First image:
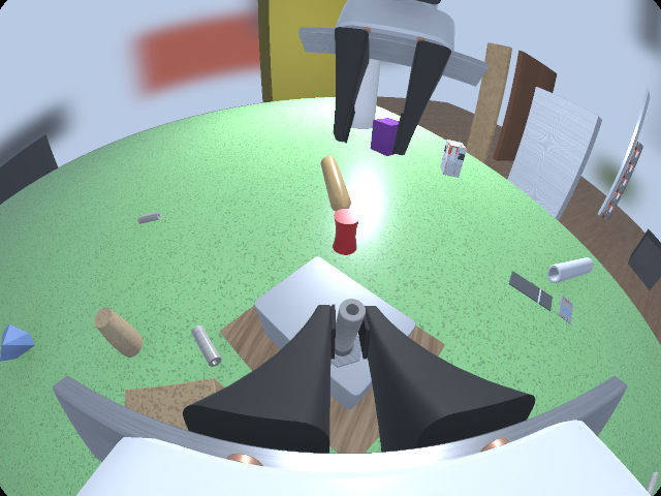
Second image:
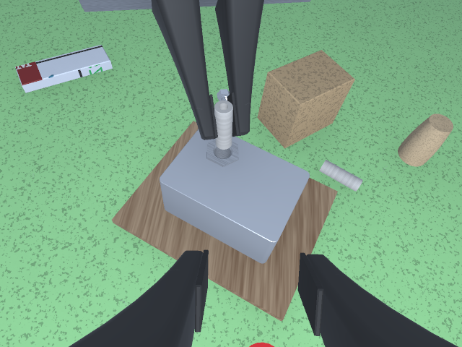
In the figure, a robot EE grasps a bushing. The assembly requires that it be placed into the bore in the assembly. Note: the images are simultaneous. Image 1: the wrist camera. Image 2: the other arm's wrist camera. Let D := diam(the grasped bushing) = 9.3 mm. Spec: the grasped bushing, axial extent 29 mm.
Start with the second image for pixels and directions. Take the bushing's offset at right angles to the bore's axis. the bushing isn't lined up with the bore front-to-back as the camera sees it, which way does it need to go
forward, toward the camera

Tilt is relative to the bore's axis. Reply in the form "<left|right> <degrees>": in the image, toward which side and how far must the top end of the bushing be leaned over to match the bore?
right 4
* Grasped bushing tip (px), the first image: (342, 342)
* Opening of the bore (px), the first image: (342, 346)
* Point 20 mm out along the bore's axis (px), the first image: (345, 325)
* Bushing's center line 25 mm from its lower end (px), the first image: (351, 314)
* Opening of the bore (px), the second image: (222, 150)
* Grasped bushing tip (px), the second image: (223, 142)
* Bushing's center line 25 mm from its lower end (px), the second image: (223, 111)
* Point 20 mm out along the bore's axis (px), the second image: (225, 128)
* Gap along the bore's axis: 6.4 mm
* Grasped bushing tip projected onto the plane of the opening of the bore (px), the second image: (222, 149)
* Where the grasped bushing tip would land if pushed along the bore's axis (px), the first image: (341, 347)
